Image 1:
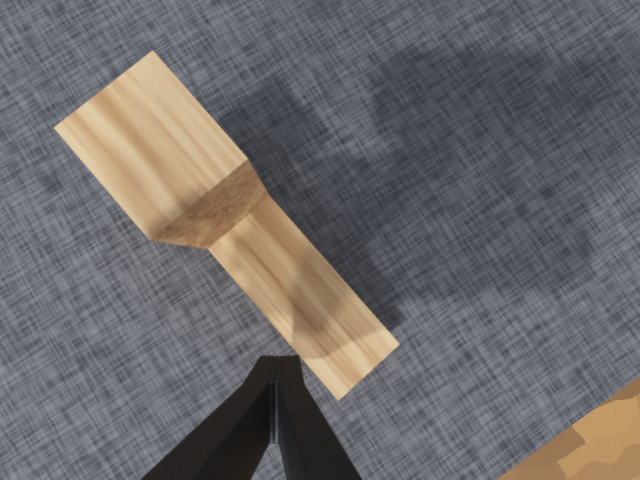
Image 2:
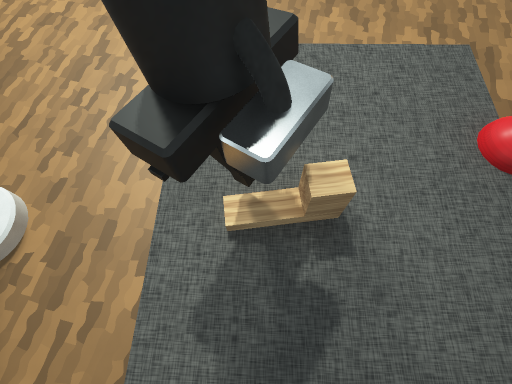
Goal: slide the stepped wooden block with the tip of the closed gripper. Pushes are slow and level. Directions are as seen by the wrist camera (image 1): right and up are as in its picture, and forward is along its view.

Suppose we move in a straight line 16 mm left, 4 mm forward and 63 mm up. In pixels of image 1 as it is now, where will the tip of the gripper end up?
(233, 189)

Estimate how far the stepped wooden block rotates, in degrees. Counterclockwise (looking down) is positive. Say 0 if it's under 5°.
0
